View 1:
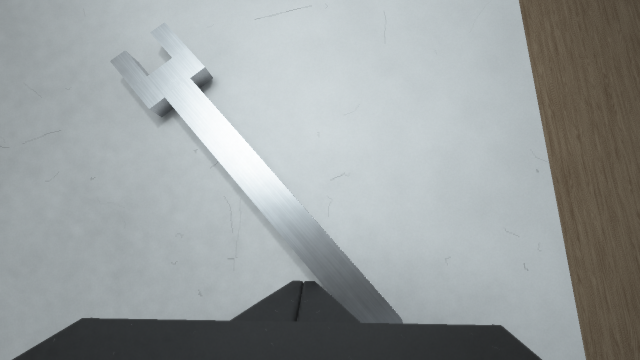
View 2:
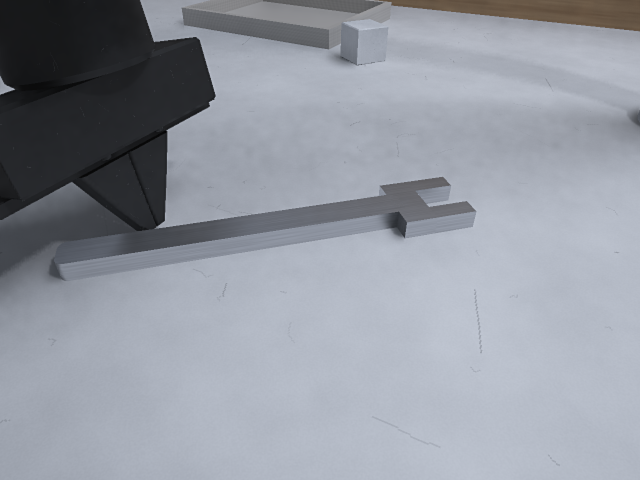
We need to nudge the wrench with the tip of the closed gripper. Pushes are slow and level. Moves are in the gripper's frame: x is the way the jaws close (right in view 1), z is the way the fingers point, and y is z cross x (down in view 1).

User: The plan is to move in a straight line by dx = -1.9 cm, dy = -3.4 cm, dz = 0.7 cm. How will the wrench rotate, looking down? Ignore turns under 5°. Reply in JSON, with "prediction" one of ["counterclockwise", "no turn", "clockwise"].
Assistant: {"prediction": "no turn"}
